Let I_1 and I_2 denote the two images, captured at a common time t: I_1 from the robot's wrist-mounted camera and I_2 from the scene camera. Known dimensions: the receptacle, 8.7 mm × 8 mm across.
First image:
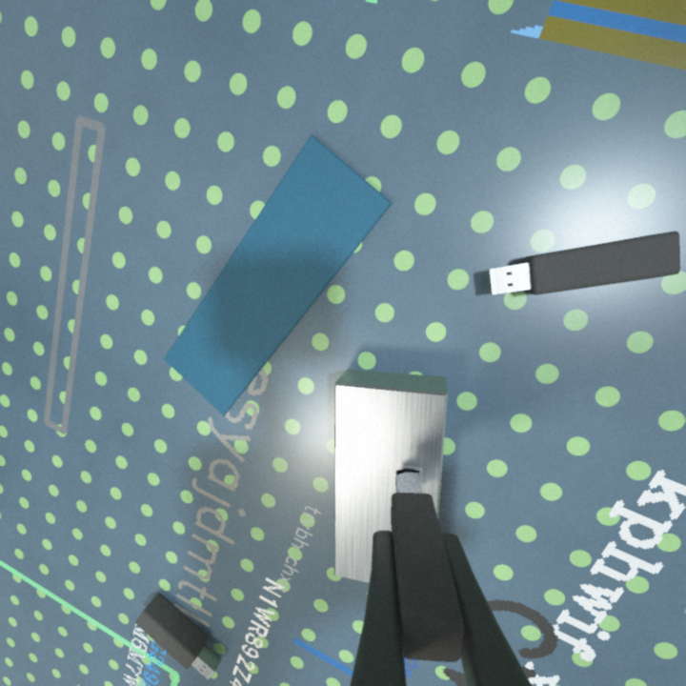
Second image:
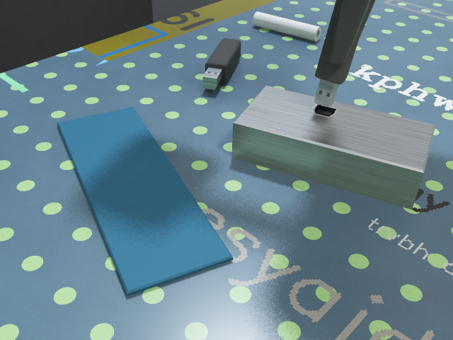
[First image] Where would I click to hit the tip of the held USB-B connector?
(406, 482)

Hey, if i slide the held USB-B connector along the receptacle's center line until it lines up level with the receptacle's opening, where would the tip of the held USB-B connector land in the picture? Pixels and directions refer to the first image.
(407, 476)

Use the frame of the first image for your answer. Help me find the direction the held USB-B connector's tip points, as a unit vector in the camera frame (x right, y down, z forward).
[0.07, -0.28, 0.96]

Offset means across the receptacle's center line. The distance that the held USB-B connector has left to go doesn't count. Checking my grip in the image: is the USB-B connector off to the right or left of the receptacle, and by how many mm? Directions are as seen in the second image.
Left, 1 mm

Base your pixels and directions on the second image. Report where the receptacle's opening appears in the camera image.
(324, 110)

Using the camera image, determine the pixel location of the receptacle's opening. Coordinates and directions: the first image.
(407, 480)

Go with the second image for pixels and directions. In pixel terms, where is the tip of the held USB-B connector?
(322, 103)

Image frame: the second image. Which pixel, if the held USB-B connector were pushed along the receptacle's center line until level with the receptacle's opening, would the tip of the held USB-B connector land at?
(321, 110)

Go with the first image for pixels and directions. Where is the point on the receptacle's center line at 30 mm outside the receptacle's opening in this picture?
(398, 543)

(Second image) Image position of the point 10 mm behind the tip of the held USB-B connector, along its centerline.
(329, 82)

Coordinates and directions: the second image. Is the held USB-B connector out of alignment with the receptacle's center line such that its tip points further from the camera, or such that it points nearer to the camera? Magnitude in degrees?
9° nearer

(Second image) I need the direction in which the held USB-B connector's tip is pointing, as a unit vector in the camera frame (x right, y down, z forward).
[-0.19, 0.86, 0.48]
